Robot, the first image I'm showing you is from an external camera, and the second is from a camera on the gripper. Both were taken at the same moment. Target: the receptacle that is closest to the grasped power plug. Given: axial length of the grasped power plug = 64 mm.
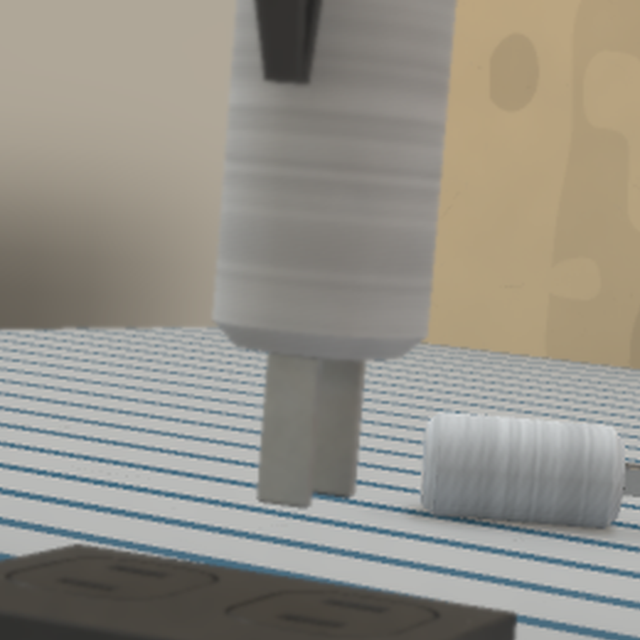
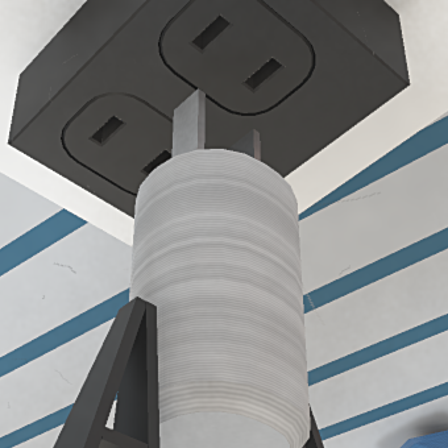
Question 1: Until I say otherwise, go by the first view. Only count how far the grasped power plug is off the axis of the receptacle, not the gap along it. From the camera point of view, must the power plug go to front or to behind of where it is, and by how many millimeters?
To front, 2.3 mm
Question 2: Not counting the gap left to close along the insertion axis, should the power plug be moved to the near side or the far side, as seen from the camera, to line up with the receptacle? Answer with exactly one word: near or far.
near
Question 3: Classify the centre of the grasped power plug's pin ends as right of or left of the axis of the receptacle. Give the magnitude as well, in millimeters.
Left, 4.3 mm
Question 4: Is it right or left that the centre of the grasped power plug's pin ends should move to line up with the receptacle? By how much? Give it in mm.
Right, 4.3 mm
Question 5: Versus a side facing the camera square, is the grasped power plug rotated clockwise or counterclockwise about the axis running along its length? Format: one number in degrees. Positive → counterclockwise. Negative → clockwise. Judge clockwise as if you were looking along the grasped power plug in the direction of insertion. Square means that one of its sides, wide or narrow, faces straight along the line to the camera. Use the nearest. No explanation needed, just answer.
-24
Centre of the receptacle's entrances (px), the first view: (334, 613)
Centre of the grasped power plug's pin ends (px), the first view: (306, 500)
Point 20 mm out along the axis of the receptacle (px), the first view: (347, 445)
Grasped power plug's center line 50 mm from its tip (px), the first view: (340, 72)
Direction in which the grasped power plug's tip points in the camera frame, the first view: [-0.08, 0.99, 0.12]
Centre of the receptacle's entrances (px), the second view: (237, 55)
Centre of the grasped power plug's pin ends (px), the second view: (217, 120)
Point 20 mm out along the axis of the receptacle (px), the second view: (238, 134)
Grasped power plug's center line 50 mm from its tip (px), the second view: (216, 362)
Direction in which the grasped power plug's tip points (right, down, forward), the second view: [0.00, -0.85, 0.53]
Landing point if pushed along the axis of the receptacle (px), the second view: (217, 70)
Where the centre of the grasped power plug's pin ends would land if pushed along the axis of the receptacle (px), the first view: (297, 606)
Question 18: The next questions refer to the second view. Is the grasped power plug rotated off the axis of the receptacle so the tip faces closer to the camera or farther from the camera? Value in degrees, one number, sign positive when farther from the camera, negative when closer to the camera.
0
